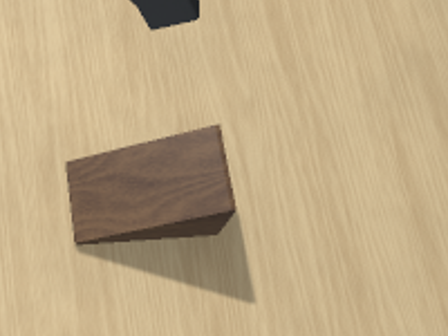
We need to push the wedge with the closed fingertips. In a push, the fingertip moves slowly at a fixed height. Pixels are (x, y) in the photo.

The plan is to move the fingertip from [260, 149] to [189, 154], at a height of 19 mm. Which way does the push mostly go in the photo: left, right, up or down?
left

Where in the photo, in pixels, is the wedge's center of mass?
[163, 188]

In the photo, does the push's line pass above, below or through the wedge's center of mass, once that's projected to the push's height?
Above it

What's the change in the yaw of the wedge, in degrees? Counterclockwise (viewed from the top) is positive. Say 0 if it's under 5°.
13
